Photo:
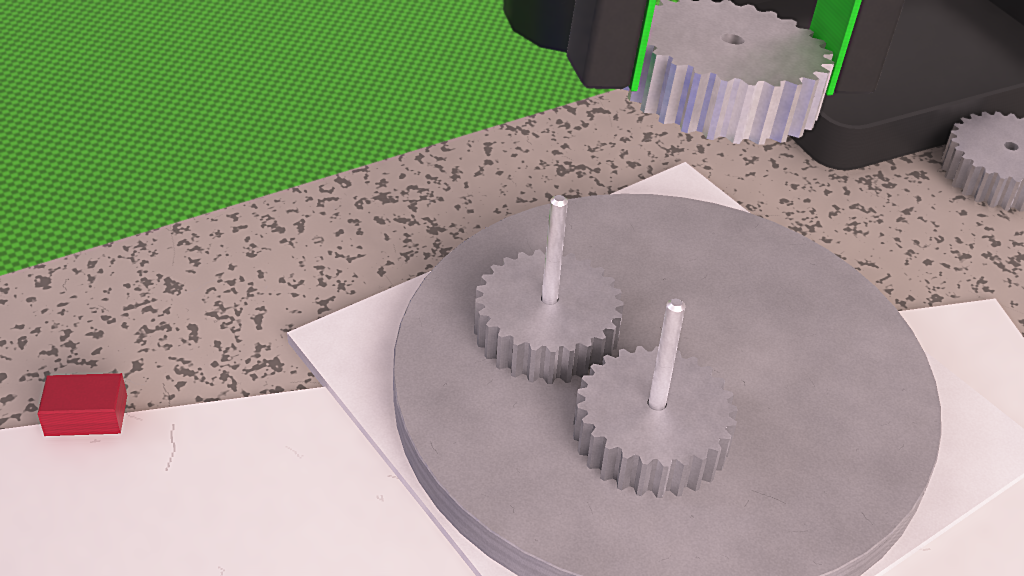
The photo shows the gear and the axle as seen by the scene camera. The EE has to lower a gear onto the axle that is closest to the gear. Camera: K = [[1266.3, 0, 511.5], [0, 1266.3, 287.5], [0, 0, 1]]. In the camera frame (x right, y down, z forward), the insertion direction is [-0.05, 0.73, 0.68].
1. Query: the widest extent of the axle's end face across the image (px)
11 px

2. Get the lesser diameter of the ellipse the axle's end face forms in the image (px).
8 px

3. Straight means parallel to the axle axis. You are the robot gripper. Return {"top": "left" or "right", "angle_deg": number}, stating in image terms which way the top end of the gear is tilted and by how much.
{"top": "right", "angle_deg": 3}

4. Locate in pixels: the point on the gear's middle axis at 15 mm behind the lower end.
[731, 42]

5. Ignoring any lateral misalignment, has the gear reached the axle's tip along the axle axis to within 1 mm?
no

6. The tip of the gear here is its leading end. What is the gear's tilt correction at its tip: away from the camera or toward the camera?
The tip needs 9° away from the camera.

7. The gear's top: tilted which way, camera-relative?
Away from the camera.

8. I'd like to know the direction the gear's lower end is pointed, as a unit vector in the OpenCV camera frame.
[-0.13, 0.81, 0.57]

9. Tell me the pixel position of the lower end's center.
[718, 94]

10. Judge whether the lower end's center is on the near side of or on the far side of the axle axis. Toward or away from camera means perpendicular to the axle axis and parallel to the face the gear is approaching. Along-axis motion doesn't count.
far side

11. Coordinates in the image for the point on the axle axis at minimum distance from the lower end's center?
[716, 97]

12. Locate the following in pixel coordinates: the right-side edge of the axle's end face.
[682, 303]

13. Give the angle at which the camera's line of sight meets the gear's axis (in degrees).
65°

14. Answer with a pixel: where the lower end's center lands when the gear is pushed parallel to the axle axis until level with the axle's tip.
[678, 300]

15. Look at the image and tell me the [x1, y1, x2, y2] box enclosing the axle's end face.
[671, 298, 682, 306]

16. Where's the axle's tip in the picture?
[676, 302]

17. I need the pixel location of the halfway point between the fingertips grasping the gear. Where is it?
[721, 77]

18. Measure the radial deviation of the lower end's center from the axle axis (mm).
1.3 mm
